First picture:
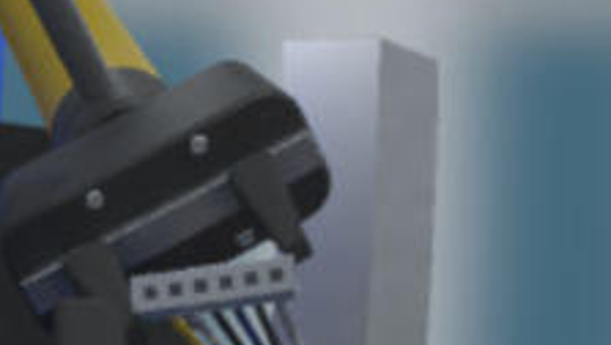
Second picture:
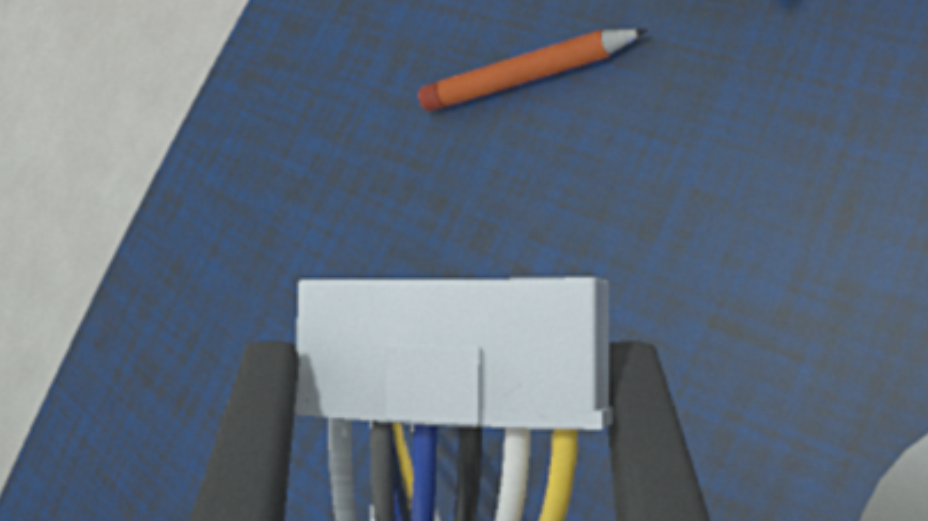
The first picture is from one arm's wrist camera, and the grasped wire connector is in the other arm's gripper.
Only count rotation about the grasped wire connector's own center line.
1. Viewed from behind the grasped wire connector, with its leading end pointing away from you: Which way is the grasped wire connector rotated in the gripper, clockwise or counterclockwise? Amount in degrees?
21° counterclockwise

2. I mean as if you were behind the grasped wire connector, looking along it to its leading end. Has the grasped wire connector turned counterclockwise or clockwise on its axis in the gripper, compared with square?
counterclockwise
